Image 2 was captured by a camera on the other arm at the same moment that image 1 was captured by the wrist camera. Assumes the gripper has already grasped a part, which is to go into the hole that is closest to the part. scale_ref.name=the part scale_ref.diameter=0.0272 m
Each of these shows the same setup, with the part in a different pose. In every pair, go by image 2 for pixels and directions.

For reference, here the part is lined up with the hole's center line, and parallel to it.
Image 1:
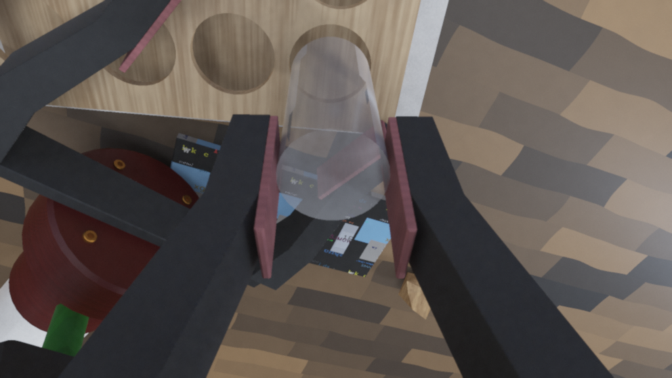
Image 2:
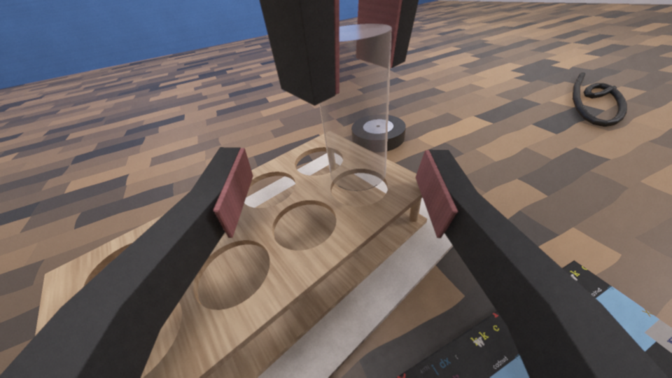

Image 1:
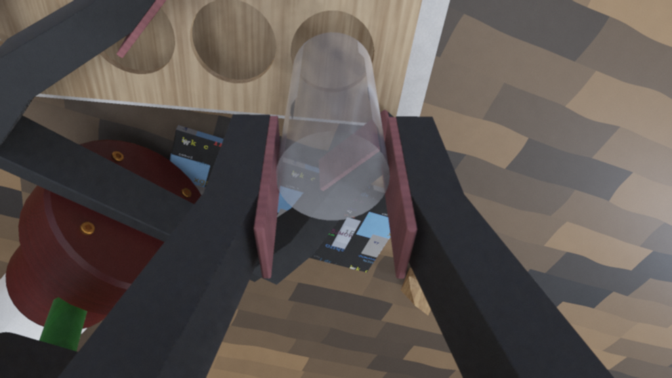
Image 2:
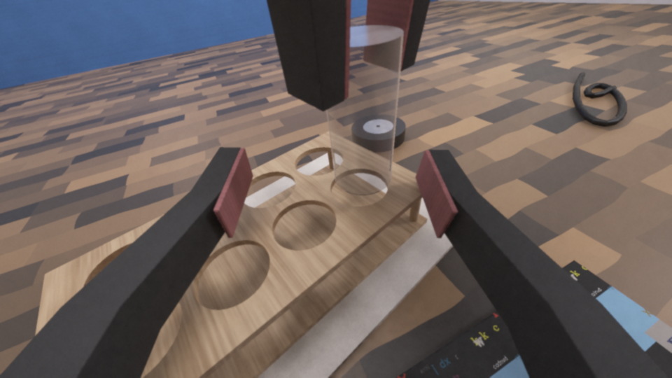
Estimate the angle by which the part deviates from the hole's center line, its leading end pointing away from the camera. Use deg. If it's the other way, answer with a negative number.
2
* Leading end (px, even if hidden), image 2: [362, 176]

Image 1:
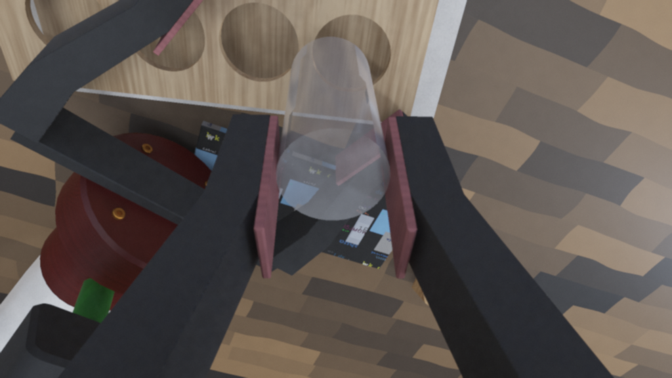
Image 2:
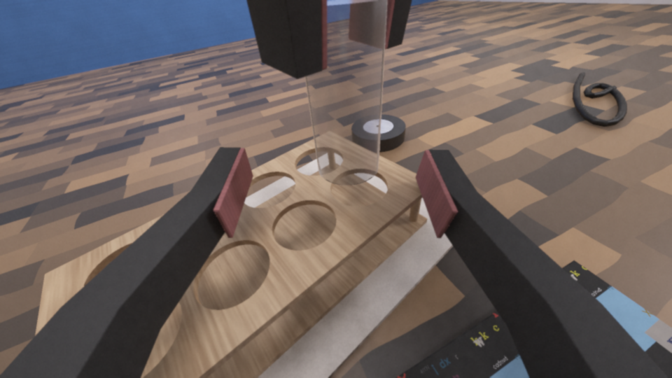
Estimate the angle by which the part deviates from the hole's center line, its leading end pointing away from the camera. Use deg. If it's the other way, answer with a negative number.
-2
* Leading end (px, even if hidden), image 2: [348, 168]

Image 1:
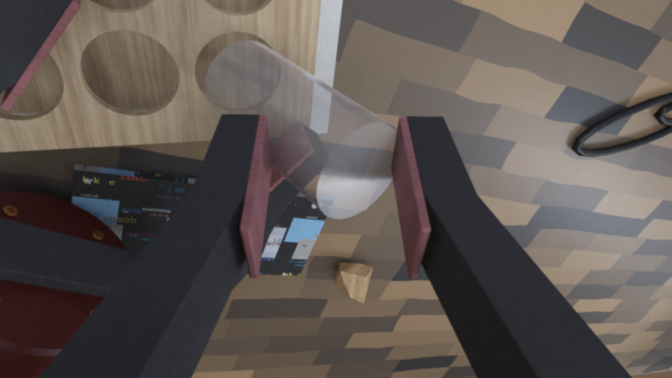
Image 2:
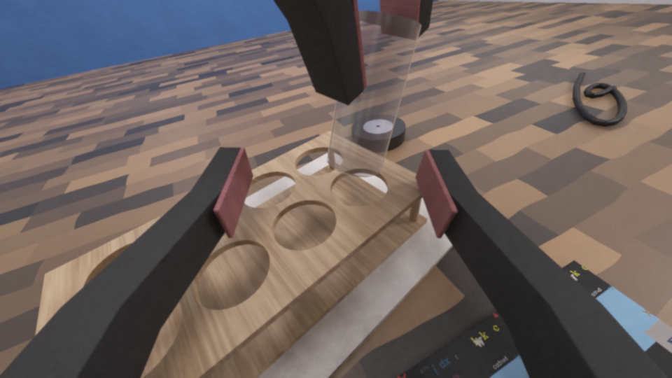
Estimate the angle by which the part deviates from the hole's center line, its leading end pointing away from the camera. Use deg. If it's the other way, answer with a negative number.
-15
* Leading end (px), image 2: [353, 166]

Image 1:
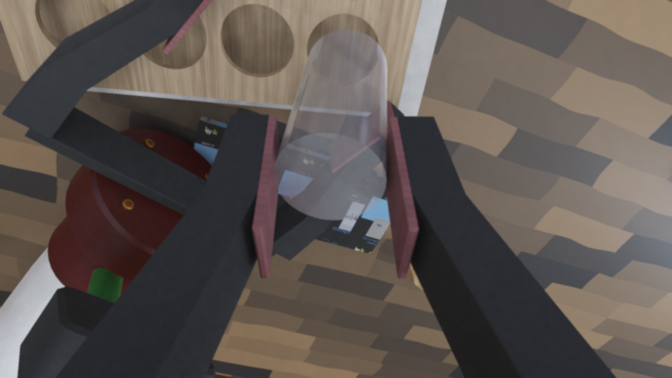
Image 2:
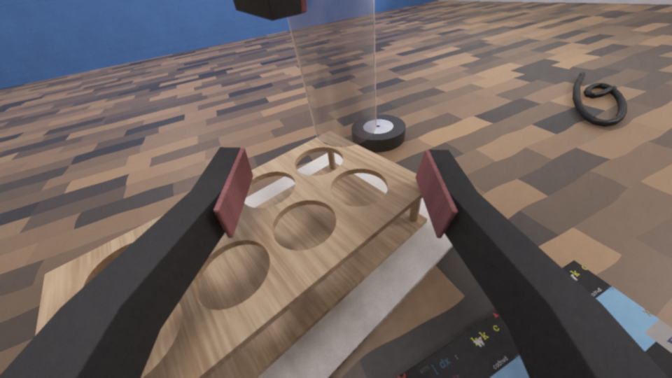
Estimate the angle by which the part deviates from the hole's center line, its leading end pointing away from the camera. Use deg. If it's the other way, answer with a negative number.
7
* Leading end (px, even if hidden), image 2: [345, 129]
